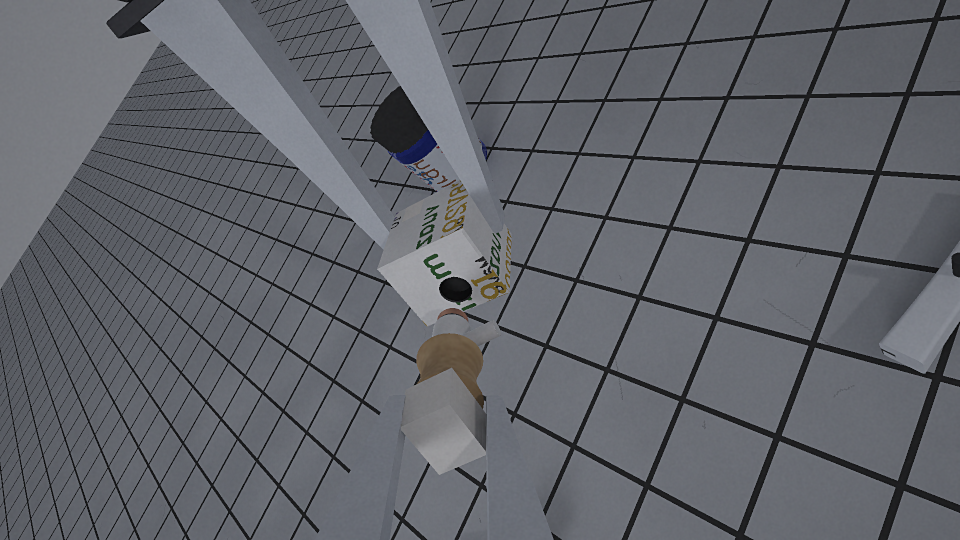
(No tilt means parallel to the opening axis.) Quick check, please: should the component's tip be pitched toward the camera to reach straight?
Yes

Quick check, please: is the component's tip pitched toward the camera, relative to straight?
No

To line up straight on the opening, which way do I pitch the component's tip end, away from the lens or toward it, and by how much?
Toward the lens, 11°

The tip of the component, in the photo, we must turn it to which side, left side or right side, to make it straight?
right

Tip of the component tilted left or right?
Left

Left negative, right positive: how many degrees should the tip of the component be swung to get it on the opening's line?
2°

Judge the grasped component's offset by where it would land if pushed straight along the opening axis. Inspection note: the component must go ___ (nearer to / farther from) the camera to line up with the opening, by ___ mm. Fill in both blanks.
Nearer to, 3.1 mm
